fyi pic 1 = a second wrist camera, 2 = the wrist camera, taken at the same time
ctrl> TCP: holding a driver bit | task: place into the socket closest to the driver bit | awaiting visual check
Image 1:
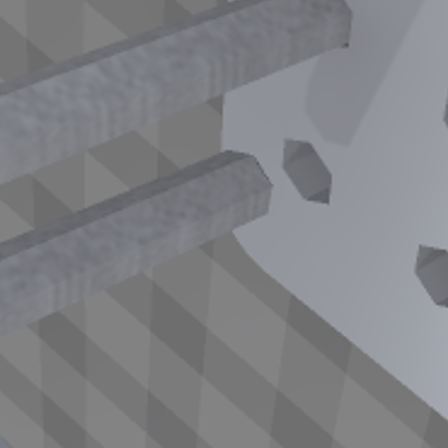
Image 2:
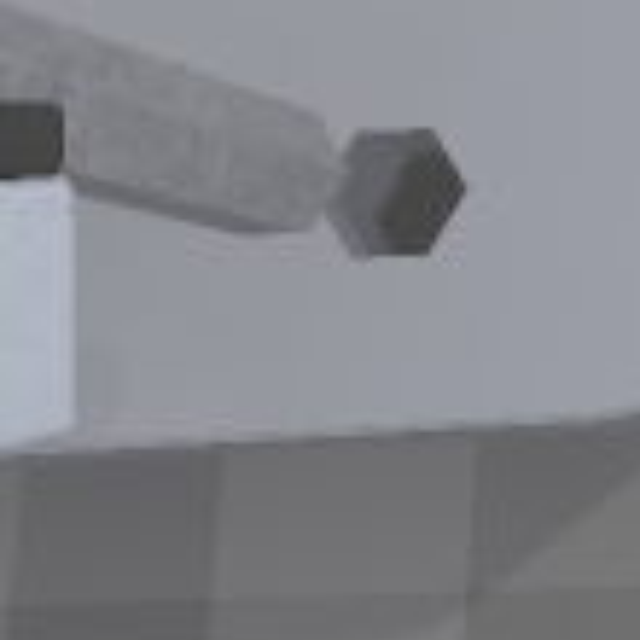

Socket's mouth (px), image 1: (306, 171)
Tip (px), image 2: (282, 175)
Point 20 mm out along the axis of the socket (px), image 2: (207, 130)
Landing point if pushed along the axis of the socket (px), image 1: (309, 153)
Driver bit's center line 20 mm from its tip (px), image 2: (50, 105)
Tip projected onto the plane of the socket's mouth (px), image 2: (342, 194)
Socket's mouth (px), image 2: (391, 193)
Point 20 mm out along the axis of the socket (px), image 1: (128, 256)
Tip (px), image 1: (251, 180)
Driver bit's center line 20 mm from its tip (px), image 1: (56, 265)
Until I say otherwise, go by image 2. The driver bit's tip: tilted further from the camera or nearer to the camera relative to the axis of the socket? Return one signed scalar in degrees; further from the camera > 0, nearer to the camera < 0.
-2
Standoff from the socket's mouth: 7 mm
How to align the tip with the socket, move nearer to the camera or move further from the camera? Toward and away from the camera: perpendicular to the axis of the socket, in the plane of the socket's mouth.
Nearer
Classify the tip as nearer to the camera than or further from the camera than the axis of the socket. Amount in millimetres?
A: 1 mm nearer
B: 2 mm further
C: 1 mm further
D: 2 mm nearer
B
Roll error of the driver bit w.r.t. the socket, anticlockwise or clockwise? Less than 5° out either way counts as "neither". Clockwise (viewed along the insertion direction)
neither
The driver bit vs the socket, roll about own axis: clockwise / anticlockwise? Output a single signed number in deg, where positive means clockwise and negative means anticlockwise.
3
